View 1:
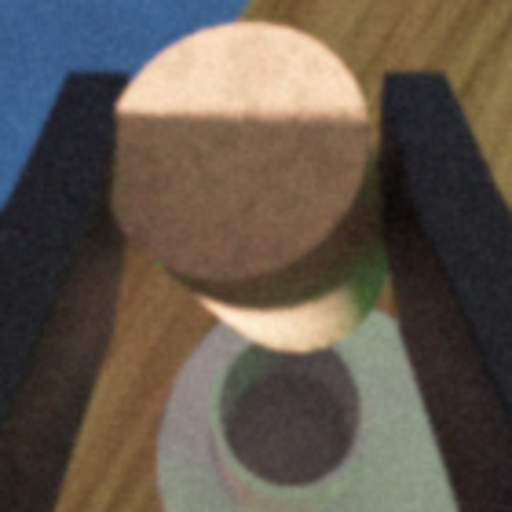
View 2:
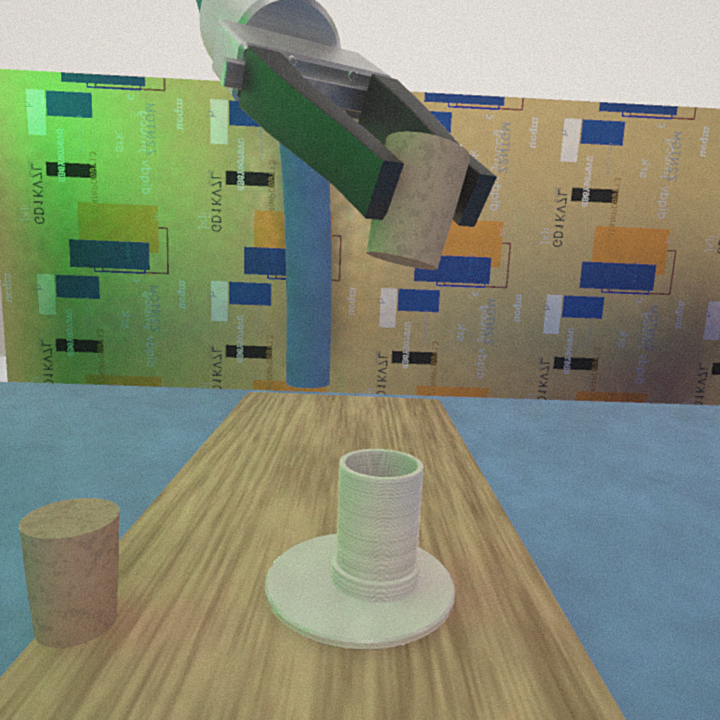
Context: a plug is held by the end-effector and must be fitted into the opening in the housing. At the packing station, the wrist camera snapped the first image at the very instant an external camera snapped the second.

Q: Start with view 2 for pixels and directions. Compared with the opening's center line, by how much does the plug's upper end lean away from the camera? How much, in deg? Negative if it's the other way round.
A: 6

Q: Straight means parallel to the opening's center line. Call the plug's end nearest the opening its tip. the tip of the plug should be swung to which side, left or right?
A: right

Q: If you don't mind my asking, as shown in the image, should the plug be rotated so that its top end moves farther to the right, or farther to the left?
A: Its top end should move 10° farther to the left.

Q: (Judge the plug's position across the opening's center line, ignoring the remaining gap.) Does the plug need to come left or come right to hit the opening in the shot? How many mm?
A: Left, 4 mm

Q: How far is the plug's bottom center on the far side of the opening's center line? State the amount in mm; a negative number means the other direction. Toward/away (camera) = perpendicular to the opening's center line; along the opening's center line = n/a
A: -6

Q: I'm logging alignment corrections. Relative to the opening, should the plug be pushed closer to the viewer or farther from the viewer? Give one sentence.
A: It should be pushed farther from the viewer.

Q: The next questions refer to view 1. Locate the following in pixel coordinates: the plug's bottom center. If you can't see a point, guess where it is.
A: (298, 254)

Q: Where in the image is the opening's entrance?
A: (289, 406)

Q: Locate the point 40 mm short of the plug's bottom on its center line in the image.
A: (239, 153)

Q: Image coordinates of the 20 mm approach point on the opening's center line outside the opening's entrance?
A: (291, 388)

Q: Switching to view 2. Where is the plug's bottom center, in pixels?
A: (401, 261)

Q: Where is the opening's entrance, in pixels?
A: (381, 462)

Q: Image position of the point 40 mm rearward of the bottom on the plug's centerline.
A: (425, 158)

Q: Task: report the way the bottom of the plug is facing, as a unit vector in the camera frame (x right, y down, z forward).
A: [-0.23, 0.97, 0.08]

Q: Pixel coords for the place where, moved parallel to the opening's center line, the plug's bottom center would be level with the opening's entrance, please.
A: (390, 468)

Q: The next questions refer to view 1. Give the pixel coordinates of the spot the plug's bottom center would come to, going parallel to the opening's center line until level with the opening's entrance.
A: (289, 371)
